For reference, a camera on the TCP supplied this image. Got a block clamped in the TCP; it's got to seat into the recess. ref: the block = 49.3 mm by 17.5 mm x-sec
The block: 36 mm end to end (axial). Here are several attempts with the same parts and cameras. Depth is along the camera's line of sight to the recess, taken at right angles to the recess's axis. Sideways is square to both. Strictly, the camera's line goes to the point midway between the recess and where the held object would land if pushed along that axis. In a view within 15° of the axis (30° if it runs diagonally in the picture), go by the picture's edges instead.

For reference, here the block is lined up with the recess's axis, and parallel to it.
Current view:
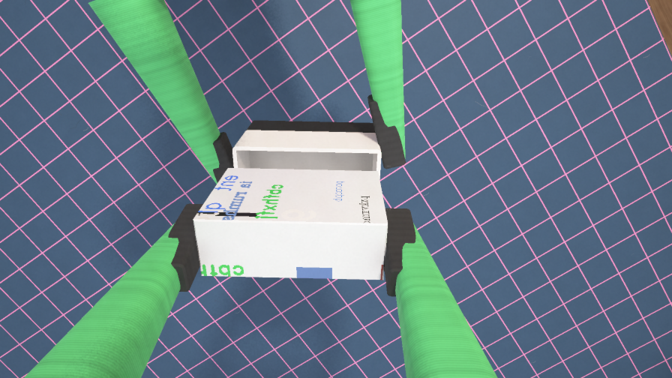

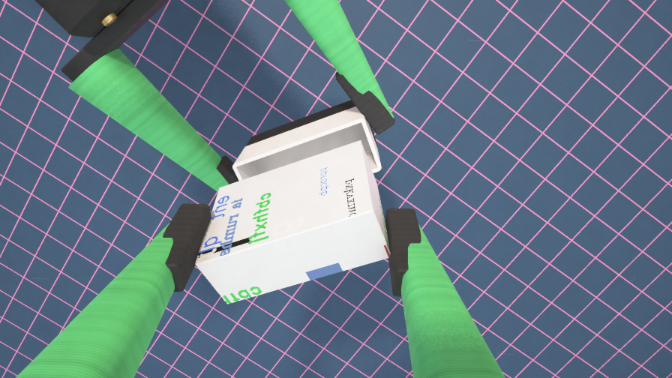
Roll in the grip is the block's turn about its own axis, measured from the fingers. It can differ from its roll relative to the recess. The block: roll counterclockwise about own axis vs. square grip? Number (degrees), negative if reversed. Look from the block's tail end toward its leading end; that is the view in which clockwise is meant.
21
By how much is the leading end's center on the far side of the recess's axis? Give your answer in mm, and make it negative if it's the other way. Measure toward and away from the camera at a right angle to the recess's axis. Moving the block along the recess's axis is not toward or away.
-2
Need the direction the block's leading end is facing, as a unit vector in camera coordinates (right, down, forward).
[-0.05, -0.59, 0.81]

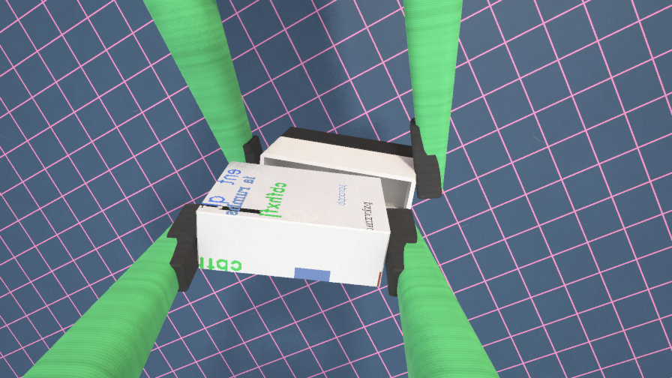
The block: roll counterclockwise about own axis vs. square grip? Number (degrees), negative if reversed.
-6
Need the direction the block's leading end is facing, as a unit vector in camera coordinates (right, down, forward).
[0.01, -0.43, 0.91]

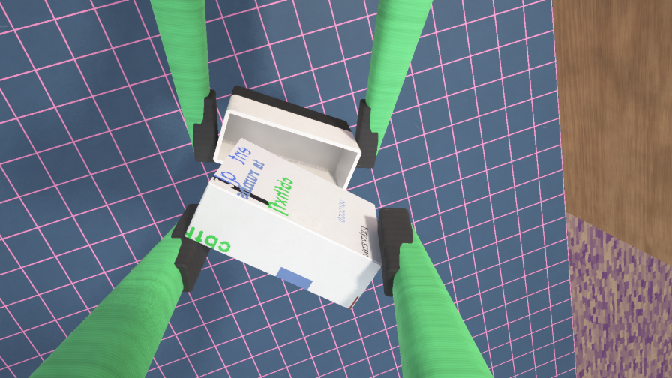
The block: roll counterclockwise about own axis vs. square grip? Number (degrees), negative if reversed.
-28
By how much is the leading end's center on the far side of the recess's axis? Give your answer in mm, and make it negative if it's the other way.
3
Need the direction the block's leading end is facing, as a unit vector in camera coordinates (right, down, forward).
[0.01, -0.43, 0.91]

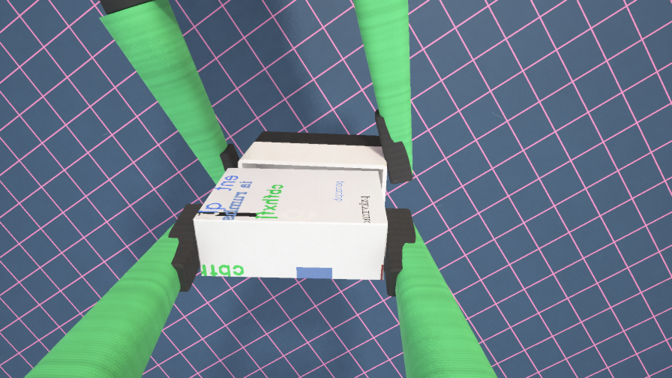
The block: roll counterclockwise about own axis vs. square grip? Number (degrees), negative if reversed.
0
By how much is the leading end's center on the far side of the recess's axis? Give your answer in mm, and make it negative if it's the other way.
-4
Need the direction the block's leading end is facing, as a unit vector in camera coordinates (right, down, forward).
[0.01, -0.43, 0.91]

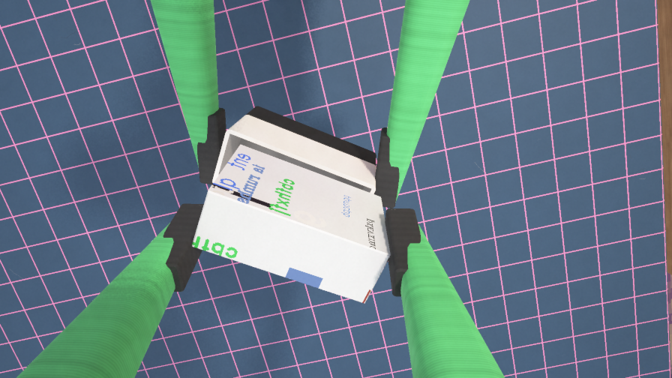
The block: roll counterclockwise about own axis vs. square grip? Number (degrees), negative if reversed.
-21
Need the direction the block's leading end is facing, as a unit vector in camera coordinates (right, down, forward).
[0.01, -0.43, 0.91]

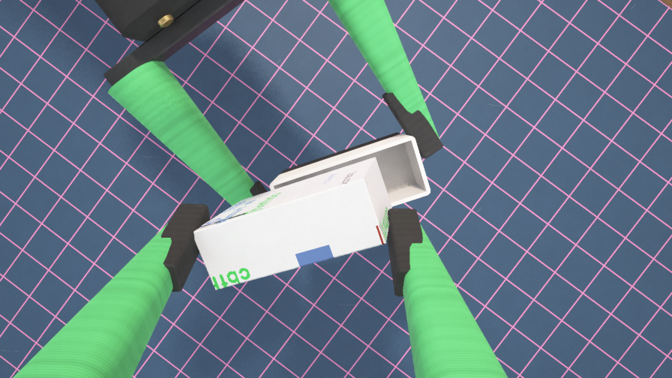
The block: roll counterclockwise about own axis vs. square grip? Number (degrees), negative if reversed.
21
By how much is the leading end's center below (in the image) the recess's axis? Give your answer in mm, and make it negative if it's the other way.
4
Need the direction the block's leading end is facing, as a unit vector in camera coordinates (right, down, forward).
[0.16, -0.23, 0.96]

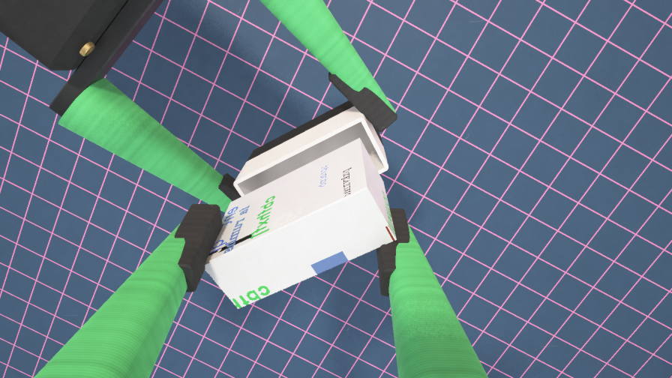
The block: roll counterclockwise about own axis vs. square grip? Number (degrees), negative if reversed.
29
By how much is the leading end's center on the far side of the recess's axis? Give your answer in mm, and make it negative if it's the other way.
1
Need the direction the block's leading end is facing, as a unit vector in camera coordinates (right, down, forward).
[-0.01, -0.45, 0.89]
